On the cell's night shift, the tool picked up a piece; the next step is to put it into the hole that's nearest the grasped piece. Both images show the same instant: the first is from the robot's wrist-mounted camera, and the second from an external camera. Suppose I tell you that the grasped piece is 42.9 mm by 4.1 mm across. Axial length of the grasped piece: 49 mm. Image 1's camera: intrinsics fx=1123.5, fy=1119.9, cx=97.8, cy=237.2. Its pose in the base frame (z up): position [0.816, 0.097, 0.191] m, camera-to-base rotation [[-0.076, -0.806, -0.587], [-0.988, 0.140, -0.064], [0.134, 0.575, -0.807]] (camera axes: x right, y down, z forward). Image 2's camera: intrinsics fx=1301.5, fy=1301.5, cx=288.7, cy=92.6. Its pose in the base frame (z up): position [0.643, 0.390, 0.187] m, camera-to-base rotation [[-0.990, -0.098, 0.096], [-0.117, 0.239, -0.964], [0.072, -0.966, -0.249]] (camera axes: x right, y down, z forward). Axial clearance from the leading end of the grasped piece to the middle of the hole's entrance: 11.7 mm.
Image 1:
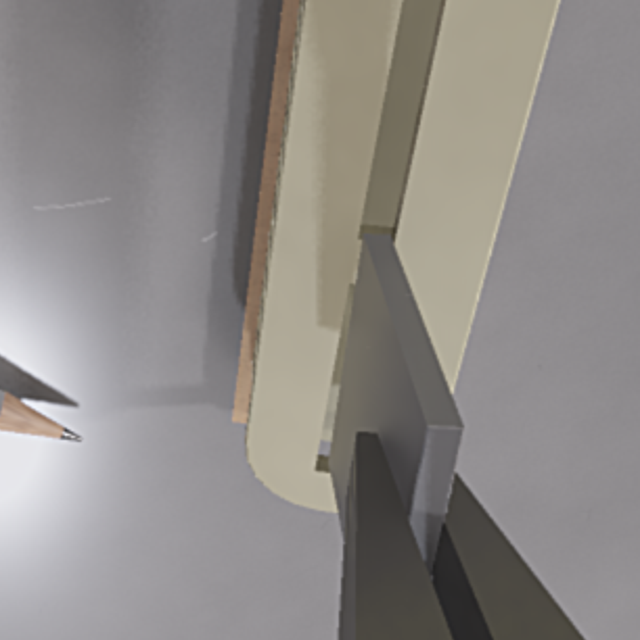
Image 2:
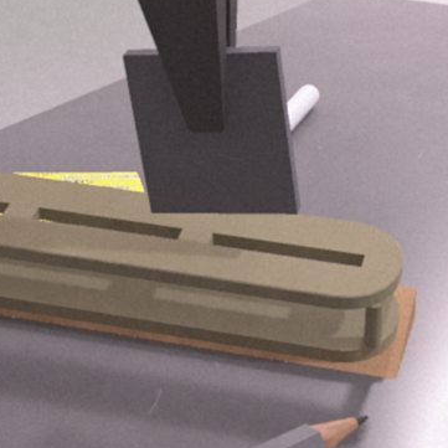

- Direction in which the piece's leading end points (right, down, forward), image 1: [0.06, -0.45, 0.89]
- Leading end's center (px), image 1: [357, 354]
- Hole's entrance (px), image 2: [285, 249]
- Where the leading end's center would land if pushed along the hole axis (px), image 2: [226, 243]
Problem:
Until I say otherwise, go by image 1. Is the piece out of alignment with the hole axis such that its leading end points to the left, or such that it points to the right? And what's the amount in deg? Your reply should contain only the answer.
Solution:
7 degrees left
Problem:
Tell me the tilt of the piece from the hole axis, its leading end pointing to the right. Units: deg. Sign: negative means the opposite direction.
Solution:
-7
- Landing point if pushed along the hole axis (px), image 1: [356, 308]
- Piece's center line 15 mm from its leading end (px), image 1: [372, 409]
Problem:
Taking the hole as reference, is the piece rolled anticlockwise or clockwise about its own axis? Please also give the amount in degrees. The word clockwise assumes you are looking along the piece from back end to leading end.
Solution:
0 degrees
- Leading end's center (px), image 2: [225, 210]
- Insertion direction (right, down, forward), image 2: [0.00, 0.85, 0.53]
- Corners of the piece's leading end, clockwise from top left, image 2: [155, 206], [300, 207], [297, 214], [151, 213]
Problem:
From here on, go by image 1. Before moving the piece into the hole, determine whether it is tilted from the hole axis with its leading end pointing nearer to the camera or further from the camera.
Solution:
Further
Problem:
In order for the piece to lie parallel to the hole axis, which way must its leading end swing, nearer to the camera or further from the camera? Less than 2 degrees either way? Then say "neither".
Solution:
Nearer
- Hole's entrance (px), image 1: [347, 385]
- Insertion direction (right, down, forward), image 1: [0.17, -0.57, 0.81]
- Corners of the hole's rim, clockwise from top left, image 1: [349, 283], [385, 287], [345, 475], [314, 471]
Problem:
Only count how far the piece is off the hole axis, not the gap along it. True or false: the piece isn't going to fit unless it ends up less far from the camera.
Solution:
False
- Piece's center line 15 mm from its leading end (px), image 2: [217, 163]
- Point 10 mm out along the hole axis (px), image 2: [285, 221]
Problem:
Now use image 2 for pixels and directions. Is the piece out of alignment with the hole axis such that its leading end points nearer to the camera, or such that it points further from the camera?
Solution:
Nearer
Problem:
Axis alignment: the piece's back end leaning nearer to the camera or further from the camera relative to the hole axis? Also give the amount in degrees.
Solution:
8 degrees further
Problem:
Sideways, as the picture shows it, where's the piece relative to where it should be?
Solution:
Too far left
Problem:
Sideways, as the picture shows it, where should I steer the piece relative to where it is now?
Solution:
Further right
